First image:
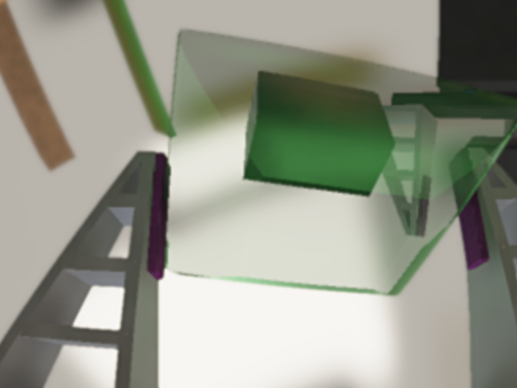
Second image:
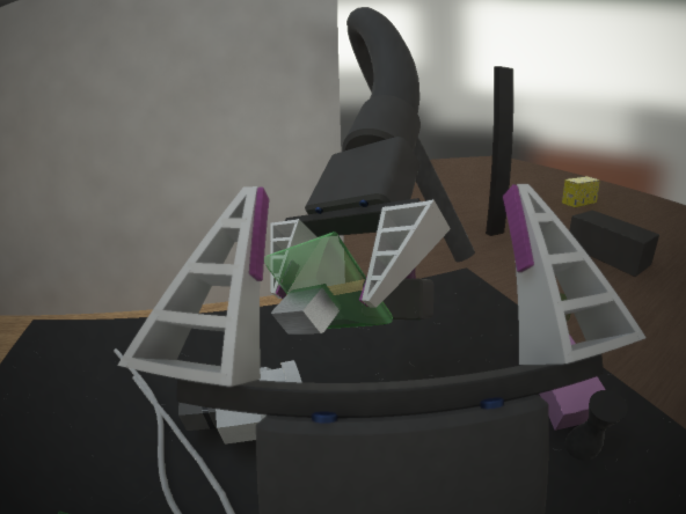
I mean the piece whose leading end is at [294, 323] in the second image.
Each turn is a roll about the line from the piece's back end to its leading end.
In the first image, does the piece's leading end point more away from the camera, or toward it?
Away
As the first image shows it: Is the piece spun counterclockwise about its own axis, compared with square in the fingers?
No
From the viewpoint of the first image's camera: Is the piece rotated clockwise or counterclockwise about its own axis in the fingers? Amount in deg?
11° clockwise
